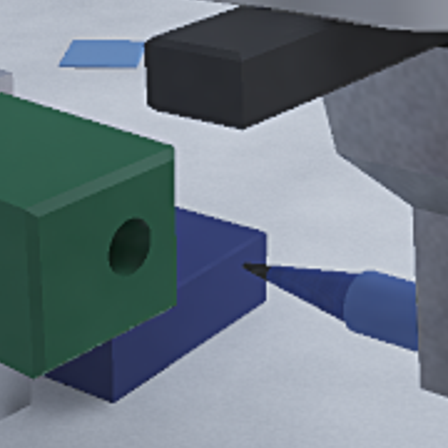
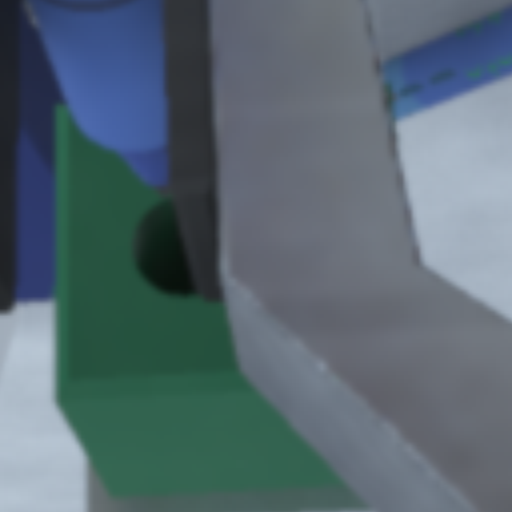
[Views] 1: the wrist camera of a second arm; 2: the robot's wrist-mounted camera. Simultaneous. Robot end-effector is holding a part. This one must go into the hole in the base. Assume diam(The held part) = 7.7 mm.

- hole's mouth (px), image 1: [130, 247]
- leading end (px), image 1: [244, 265]
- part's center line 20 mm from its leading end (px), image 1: [378, 305]
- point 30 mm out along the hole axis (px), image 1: [309, 315]
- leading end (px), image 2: [164, 191]
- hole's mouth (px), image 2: [184, 245]
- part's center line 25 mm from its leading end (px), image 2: [120, 31]
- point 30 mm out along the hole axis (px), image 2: [145, 73]
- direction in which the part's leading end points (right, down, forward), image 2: [0.08, 0.47, 0.88]
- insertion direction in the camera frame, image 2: [0.09, 0.52, 0.85]
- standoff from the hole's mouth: 20.0 mm
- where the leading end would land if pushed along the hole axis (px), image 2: [188, 290]
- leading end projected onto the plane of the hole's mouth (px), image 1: [128, 223]

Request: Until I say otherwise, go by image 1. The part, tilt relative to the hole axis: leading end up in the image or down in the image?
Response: down

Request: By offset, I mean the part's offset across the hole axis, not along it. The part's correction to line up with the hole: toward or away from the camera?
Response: Away

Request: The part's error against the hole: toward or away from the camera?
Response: Toward

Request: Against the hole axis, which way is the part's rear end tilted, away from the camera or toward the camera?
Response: toward

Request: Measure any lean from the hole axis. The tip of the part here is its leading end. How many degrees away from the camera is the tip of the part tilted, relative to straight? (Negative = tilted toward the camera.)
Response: 2°

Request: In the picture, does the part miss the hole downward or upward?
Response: It misses upward in the picture.

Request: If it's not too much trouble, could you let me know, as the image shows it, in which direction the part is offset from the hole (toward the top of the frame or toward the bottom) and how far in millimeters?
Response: Toward the top of the frame, 3.0 mm
